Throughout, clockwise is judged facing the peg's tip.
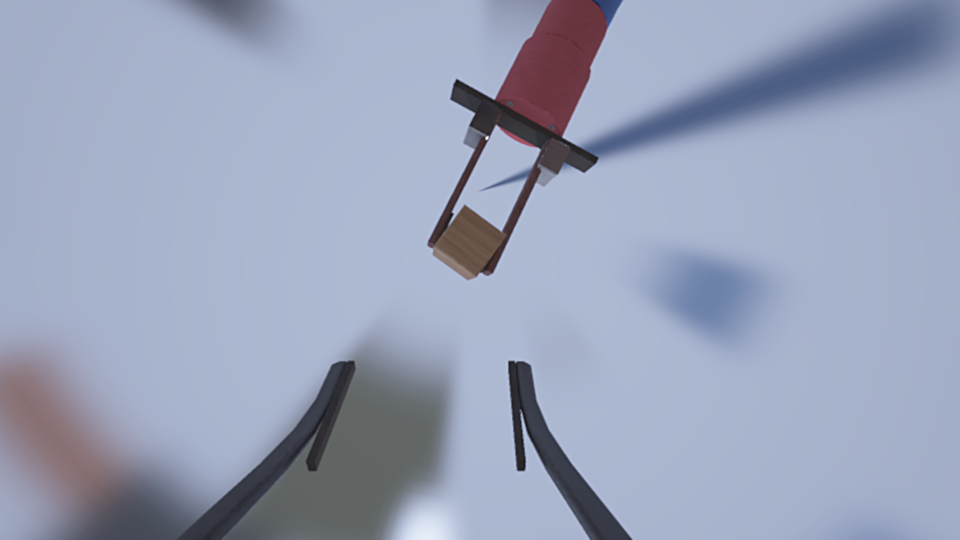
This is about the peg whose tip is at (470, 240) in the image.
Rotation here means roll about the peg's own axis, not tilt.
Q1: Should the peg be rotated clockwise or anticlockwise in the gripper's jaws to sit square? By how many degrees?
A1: 9.5° anticlockwise
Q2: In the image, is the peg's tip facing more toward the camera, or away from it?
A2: Toward
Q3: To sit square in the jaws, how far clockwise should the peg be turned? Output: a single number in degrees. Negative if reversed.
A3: -9.5
